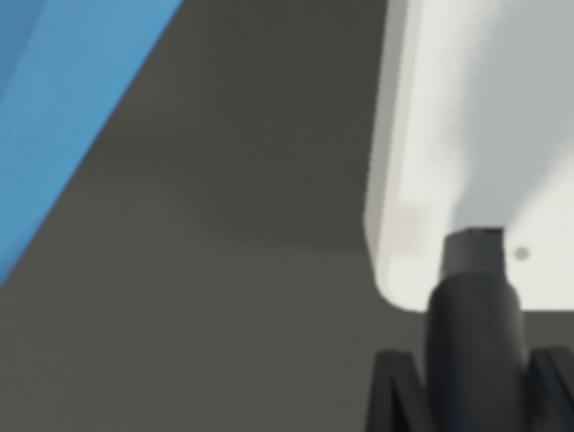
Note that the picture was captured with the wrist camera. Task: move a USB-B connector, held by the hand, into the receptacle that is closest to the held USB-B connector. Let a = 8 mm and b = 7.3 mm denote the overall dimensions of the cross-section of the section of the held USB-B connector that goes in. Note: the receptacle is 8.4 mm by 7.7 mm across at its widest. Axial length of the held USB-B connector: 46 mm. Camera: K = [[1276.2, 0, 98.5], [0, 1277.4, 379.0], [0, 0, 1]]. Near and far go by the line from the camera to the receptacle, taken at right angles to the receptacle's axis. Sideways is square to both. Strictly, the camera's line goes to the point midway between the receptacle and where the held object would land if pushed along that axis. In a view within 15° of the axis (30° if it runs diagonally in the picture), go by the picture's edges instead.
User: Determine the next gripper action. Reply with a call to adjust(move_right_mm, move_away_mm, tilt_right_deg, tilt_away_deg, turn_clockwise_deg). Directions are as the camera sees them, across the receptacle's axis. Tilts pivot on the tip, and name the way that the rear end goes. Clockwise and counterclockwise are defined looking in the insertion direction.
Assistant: adjust(0.2, 2.8, 8, 4, -1)

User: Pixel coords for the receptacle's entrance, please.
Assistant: [470, 253]

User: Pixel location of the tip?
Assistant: [469, 256]

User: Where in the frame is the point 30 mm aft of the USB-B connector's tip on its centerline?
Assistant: [475, 402]

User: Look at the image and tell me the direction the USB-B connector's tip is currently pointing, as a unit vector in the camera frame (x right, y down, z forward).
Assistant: [0.20, -0.61, 0.76]

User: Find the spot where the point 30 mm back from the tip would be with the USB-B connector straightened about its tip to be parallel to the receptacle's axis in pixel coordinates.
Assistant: [519, 407]

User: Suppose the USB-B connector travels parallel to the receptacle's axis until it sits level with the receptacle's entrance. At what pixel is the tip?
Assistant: [463, 238]

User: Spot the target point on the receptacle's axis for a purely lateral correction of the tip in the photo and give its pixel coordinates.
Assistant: [476, 271]
